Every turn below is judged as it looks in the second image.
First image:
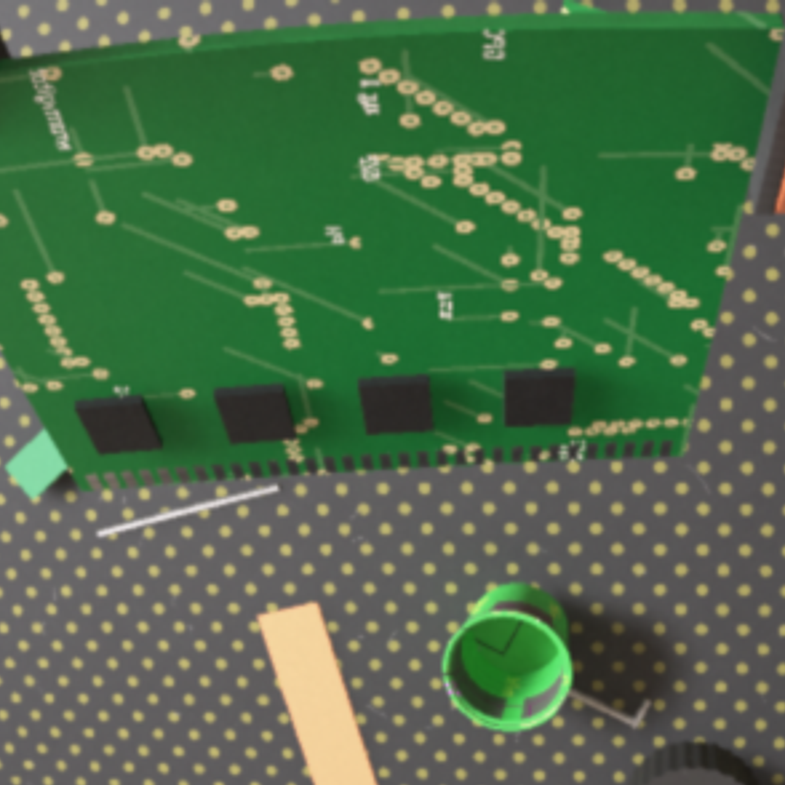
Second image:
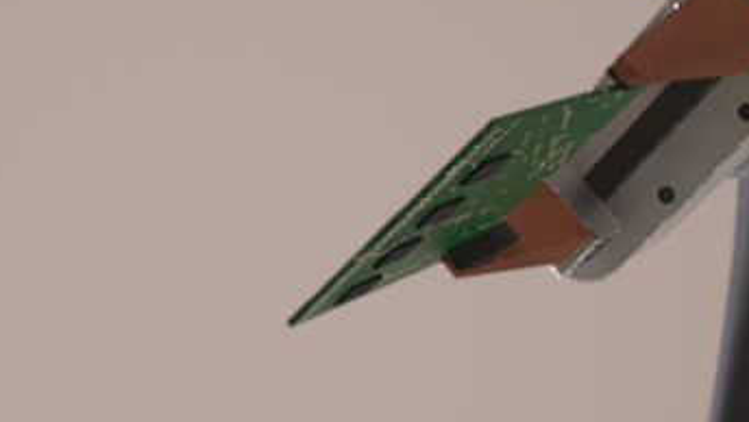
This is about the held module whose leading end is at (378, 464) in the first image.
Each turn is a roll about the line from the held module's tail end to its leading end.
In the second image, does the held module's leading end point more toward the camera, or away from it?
toward

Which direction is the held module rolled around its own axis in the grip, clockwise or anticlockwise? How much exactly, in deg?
clockwise, 5 degrees
